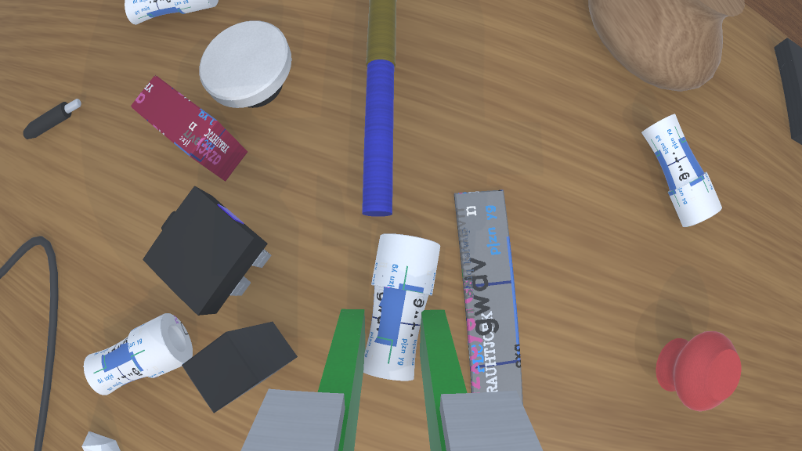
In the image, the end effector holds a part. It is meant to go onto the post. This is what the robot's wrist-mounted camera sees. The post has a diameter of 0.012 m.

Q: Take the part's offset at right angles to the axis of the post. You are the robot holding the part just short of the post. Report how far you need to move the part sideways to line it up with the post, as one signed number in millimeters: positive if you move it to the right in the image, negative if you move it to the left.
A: -13 mm
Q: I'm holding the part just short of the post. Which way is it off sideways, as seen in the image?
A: Right.
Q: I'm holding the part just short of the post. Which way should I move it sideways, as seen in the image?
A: Left.
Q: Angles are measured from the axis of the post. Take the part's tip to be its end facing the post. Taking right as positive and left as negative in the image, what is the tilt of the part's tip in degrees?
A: 10°
